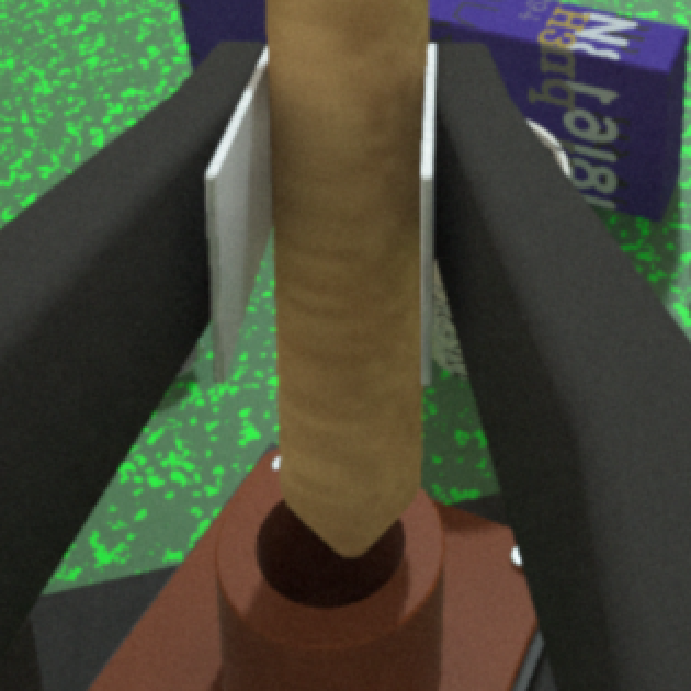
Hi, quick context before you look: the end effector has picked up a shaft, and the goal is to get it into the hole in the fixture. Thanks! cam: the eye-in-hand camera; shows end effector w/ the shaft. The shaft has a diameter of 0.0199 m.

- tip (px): [351, 542]
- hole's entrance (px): [330, 541]
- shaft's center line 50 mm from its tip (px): [349, 240]
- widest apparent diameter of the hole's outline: 151 px
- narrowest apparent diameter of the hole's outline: 125 px
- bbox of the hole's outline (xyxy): [255, 481, 405, 608]
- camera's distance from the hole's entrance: 19.5 cm
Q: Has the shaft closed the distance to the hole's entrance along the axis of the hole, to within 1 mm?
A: yes
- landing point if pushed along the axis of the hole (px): [351, 544]
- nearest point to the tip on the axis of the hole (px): [330, 539]
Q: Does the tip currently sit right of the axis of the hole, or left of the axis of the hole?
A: right
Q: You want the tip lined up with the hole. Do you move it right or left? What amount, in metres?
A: left, 0.0030 m
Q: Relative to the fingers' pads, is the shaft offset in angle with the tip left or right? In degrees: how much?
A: left, 1 deg
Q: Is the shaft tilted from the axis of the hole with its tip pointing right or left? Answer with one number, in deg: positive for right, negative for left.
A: 0
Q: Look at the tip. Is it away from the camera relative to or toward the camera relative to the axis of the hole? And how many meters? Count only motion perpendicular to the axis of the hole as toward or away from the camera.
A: toward, 0.0007 m
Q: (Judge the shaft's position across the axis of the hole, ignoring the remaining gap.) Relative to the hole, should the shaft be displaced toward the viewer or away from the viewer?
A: Away from the viewer
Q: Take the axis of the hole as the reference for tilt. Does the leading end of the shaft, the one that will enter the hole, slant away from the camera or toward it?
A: toward
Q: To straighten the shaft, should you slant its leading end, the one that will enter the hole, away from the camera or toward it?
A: away
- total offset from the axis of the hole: 0.0030 m
